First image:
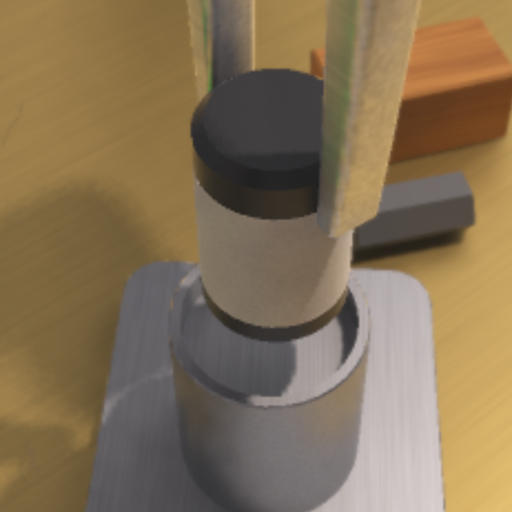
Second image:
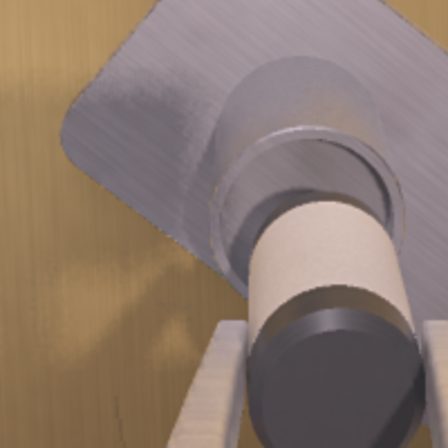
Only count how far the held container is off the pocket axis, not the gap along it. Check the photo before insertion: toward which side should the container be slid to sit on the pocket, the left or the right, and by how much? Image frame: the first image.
The left, 1.0 mm
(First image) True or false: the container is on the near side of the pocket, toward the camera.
True
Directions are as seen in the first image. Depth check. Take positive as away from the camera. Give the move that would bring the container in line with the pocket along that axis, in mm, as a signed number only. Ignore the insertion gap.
+1.8
